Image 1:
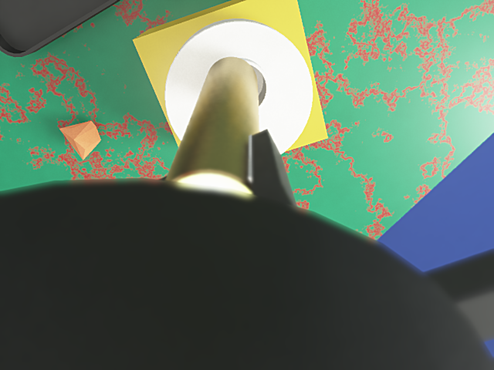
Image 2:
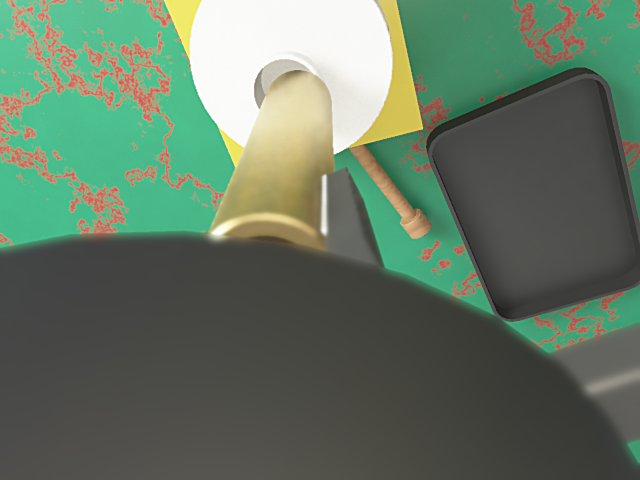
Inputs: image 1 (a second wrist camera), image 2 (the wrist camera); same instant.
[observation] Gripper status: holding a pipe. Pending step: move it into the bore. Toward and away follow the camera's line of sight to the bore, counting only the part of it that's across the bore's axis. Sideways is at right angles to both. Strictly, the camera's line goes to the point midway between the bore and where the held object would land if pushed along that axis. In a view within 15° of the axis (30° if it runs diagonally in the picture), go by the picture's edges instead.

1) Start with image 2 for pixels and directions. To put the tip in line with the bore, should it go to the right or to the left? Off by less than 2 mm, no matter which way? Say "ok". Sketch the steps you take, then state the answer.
Tip at (298, 104), bore at (286, 93)
Gap along the axis ≈ 1.5 mm
Pushed straight in, it lands at (299, 103)
Its miss has a component of 15.5 px to the right
Scale that way ≈ 2.34 px/mm
Offset = 15.5 / 2.34 = 6.6 mm
So: Left
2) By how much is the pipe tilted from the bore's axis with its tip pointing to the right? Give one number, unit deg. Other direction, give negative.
-3
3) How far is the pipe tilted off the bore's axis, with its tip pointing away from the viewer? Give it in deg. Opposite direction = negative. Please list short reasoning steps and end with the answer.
If it were straight, the pipe would be seen about 19° from end-on
It's seen about 15° from end-on
Its back end leans 19 - 15 = 4° toward the viewer, so its tip points away from the viewer
So: +4
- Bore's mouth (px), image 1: (241, 89)
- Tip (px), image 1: (231, 83)
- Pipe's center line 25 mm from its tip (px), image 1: (229, 96)
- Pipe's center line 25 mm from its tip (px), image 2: (295, 121)
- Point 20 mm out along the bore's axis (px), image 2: (279, 108)
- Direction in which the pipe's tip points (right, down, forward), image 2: [0.01, -0.50, 0.87]
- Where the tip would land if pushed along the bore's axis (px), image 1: (231, 82)
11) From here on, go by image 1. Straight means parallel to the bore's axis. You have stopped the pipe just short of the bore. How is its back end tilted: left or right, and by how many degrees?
Left, 5°
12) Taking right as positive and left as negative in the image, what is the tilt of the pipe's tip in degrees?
5°
